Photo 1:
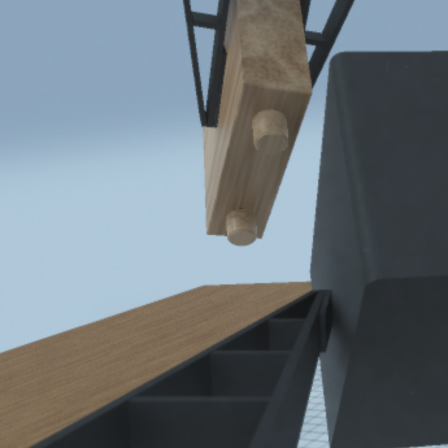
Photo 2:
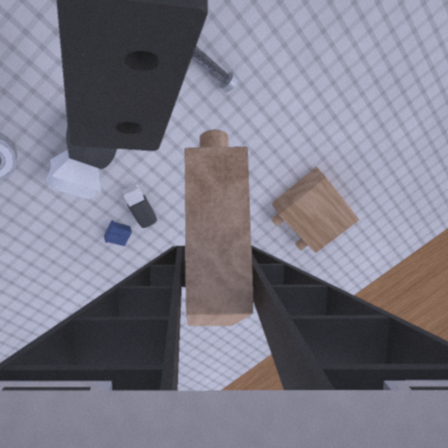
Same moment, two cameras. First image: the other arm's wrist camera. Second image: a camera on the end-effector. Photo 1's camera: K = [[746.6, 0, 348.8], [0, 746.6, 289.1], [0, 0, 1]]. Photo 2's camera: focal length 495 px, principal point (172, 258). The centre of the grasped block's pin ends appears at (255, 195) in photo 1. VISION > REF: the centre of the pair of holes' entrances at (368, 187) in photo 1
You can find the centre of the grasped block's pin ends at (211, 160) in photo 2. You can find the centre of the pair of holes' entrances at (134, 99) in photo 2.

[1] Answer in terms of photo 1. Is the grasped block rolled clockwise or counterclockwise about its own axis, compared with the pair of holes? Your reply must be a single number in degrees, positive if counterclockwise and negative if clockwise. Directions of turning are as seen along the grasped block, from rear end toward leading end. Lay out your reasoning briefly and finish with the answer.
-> Across its leading end, its midline runs from (240, 194) to (270, 196)
Matched to the pair of holes, that would run from (240, 196) to (271, 194)
So it's rolled about 12° counterclockwise
So: 12

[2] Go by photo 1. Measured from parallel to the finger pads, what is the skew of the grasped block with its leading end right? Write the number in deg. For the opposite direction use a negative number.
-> 0

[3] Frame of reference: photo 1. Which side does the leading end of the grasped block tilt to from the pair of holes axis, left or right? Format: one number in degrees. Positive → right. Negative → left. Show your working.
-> Leading end at (255, 195)
50 mm back along its center line: (245, 70)
If it were straight, that would be at (246, 70)
The difference has a component of 0.8 px left
At about 3.2 px/mm, that's 0.8 / 3.2 = 0.2 mm
Its rear end leans asin(0.2 / 50) = 0° that way
So: 0

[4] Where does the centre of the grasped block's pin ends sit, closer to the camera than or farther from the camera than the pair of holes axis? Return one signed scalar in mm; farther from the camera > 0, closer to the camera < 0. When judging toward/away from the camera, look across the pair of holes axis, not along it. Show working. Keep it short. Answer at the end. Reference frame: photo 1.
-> Photo 1: leading end at (255, 195), pair of holes at (368, 187)
Photo 2: leading end at (211, 160), pair of holes at (134, 99)
Let g be the gap along the axis, d the offset away from photo 1's camera, and s the offset to the right in photo 1
s ≈ -30.1 mm
In photo 1 it looks 3.2 mm out along the axis: 0.78 g - 0.62 d - 0.06 s = 3.2
In photo 2 it looks 19.2 mm out along the axis: 0.88 g + 0.46 d - 0.1 s = 19.2
Solving: g = 11.8 mm, d = 12.6 mm
So: 12.6

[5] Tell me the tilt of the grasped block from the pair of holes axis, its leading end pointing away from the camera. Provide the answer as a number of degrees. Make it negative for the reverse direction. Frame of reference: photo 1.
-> 0

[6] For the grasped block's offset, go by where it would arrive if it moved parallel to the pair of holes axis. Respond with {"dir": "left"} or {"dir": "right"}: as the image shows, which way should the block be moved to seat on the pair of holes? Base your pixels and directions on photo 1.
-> {"dir": "right"}

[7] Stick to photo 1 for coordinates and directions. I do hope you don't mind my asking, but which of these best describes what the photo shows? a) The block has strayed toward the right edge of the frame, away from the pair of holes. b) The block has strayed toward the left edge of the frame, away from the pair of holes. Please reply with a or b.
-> b
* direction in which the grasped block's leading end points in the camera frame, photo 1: [0.13, 0.85, -0.52]
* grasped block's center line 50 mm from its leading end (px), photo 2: (213, 304)
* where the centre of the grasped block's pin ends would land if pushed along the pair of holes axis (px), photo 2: (210, 128)
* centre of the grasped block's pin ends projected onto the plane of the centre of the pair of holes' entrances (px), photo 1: (258, 229)

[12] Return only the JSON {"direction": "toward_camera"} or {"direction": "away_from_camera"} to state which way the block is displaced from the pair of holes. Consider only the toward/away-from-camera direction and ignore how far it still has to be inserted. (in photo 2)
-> {"direction": "away_from_camera"}
